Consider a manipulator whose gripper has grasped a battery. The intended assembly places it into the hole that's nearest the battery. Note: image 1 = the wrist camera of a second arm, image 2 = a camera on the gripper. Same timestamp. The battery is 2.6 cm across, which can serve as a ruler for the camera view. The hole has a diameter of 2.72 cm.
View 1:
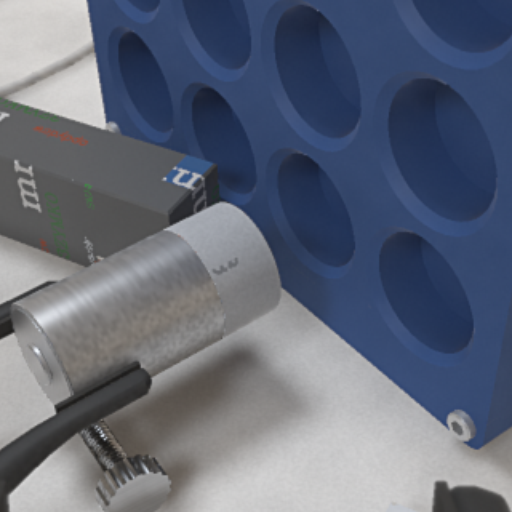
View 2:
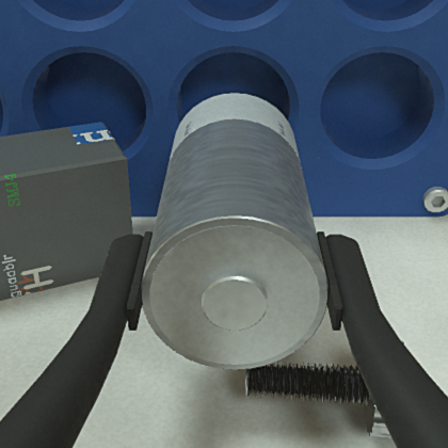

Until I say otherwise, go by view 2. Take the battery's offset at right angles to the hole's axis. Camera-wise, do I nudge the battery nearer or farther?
nearer
